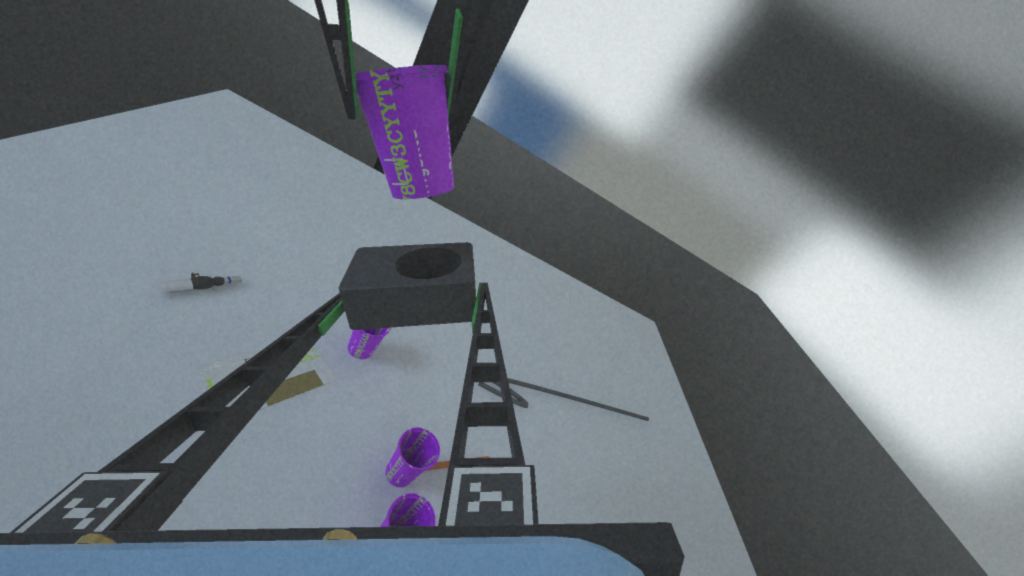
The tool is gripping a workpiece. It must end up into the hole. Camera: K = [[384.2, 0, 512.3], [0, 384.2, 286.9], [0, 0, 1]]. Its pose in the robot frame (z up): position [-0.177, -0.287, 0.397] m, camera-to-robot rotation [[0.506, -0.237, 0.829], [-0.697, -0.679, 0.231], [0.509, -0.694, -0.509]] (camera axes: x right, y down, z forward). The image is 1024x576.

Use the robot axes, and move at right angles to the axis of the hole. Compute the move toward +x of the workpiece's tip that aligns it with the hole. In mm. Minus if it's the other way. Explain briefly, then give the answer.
Move to the right ≈ -1.6 mm, along [0.69, -0.55, 0.48]
Move away from the viewer ≈ -10.0 mm, along [0.68, 0.71, -0.17]
x: -1.6 × 0.69 + -10.0 × 0.68 = -7.9 mm
Answer: -7.9

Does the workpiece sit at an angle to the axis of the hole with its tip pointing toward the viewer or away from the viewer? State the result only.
toward

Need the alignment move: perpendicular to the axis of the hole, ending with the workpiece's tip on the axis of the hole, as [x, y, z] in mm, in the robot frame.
[-7.9, -6.2, 1.0]

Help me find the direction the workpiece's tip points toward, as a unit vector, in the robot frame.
[0.22, -0.57, -0.79]

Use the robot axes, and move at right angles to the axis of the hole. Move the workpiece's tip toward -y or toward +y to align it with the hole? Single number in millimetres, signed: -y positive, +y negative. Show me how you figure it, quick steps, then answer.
Move to the right ≈ -1.6 mm, along [0.69, -0.55, 0.48]
Move away from the viewer ≈ -10.0 mm, along [0.68, 0.71, -0.17]
y: -1.6 × -0.55 + -10.0 × 0.71 = -6.2 mm
Answer: 6.2

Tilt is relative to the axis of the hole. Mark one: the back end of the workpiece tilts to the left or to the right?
left

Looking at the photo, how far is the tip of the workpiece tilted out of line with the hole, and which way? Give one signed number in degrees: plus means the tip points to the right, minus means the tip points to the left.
5°

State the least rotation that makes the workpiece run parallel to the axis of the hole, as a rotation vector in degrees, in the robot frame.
[8, 0, 3]

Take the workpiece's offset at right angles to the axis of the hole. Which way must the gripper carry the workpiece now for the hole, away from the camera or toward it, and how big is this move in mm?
Toward the camera, 10.0 mm.

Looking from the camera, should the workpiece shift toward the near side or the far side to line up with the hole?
Near side

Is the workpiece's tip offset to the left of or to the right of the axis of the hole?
right
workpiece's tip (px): (423, 191)
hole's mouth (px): (428, 262)
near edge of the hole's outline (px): (430, 278)
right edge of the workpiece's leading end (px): (454, 186)
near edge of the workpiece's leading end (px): (424, 197)
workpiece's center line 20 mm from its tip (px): (412, 138)
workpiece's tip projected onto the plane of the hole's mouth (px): (430, 250)
